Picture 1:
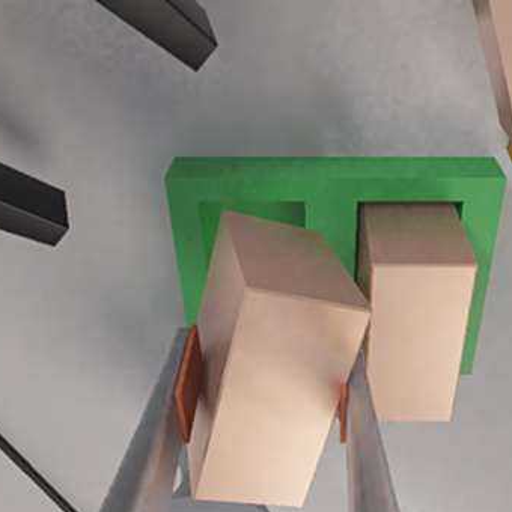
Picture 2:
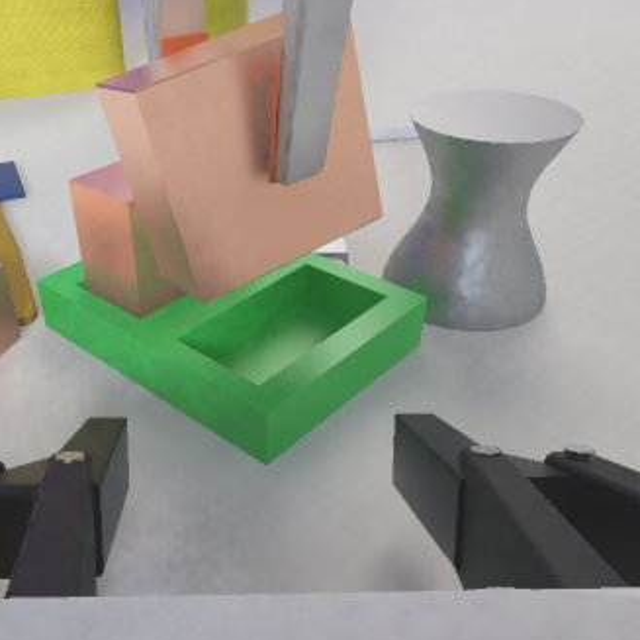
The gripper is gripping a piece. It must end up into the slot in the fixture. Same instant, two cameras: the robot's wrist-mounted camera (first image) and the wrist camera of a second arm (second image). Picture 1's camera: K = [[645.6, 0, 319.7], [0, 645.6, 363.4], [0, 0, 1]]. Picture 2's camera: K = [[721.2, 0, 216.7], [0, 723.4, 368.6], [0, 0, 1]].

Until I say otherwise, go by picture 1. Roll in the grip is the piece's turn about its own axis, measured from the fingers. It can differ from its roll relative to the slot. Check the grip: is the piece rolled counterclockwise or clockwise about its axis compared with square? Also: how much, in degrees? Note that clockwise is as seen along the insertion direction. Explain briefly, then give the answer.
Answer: Across its leading end, its midline runs from [203, 302] to [291, 318]
Square in the fingers, that would run from [202, 314] to [293, 306]
So it's rolled about 17° clockwise
Final answer: Clockwise, 17 degrees

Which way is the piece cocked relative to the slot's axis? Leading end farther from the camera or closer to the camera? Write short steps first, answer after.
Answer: Leading end at [248, 310]
30 mm back along its center line: [265, 367]
If it were straight, that would be at [236, 382]
The difference has a component of 16.1 px closer to the camera
At about 3.45 px/mm, that's 16.1 / 3.45 = 4.7 mm
Its rear end leans asin(4.7 / 30) = 9° that way, so its leading end points farther from the camera
Final answer: Farther

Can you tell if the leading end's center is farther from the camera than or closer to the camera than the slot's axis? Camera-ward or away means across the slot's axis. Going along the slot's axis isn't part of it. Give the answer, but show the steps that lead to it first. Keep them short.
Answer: Picture 1: leading end at [248, 310], slot at [257, 286]
Picture 2: leading end at [270, 247], slot at [285, 317]
Let g be the gap along the axis, d the offset away from picture 1's camera, and s the offset to the right in picture 1
s ≈ -1.5 mm
In picture 1 it looks 6.5 mm out along the axis: 0.52 g + 0.86 d + 0.01 s = 6.5
In picture 2 it looks 16.9 mm out along the axis: 0.84 g + 0.34 d + 0.42 s = 16.9
Solving: g = 23.6 mm, d = -6.7 mm
Final answer: Closer

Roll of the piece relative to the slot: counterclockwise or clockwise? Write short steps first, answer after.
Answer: Across its leading end, its midline runs from [203, 302] to [291, 318]
Matched to the slot, that would run from [202, 315] to [293, 305]
So it's rolled about 18° clockwise
Final answer: Clockwise

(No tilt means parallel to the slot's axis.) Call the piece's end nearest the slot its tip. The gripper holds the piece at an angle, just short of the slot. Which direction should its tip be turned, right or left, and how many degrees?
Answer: Right, 11 degrees

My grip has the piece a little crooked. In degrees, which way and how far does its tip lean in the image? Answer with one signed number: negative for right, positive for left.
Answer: 11°
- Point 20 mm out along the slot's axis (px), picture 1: [251, 324]
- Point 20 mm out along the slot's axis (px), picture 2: [287, 250]
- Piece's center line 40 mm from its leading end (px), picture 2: [226, 80]
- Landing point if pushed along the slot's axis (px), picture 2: [269, 327]
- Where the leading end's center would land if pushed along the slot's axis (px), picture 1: [255, 266]

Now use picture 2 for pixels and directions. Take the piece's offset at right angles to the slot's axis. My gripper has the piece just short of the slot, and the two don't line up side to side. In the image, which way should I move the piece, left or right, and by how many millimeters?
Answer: Right, 4.2 mm

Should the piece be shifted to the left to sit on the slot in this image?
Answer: No
